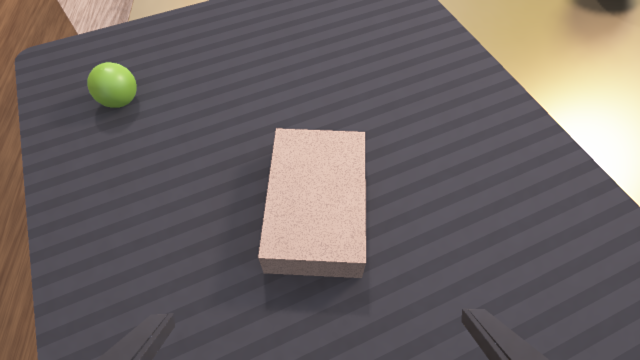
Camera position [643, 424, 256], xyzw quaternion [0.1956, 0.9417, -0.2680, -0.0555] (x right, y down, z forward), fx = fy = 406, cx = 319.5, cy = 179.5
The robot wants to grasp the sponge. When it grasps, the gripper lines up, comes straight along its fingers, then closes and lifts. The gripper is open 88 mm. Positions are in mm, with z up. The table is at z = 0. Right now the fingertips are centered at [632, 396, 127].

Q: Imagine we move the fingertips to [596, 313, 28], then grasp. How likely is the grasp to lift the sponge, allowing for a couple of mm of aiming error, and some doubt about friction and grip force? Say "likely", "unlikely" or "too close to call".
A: too close to call

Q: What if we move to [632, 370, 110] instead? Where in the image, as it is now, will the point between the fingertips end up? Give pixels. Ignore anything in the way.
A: [290, 261]

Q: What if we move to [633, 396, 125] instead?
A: [315, 320]

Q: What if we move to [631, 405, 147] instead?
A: [335, 331]

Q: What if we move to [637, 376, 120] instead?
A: [279, 272]

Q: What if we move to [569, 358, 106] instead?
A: [418, 186]

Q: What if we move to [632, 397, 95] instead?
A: [320, 341]

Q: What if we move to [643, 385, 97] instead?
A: [279, 320]

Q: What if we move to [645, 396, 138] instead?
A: [276, 327]
